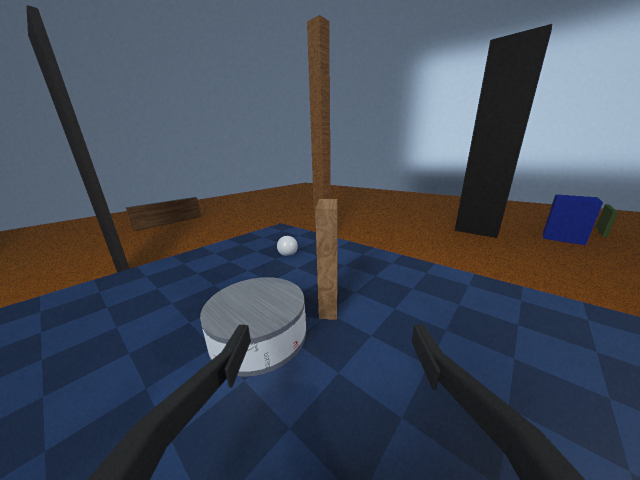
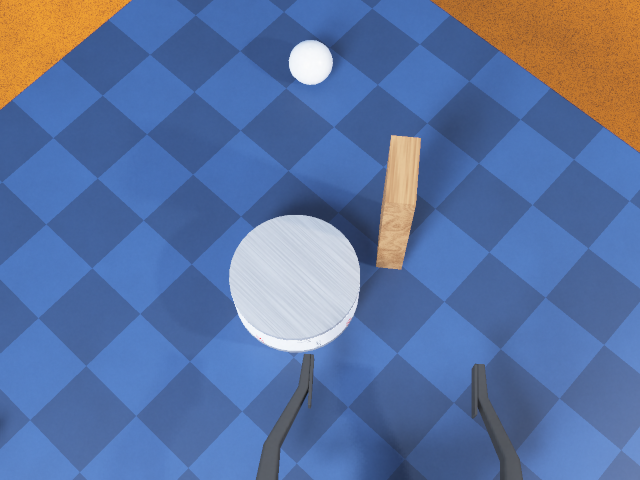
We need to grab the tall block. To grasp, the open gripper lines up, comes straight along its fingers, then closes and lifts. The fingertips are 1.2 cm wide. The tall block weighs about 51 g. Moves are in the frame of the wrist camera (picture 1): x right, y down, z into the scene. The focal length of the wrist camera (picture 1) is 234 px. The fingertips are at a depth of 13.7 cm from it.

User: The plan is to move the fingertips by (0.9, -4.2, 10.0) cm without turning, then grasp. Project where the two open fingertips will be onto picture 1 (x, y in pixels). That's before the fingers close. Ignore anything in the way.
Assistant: (287, 253) and (381, 252)

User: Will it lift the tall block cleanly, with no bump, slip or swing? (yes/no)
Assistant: yes
